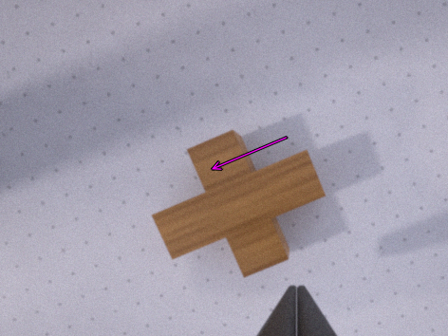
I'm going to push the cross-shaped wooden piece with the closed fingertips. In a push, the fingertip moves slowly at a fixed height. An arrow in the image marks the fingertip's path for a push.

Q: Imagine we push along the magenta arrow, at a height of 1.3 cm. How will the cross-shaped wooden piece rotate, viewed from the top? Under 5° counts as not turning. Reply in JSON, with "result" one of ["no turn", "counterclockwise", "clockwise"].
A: {"result": "counterclockwise"}
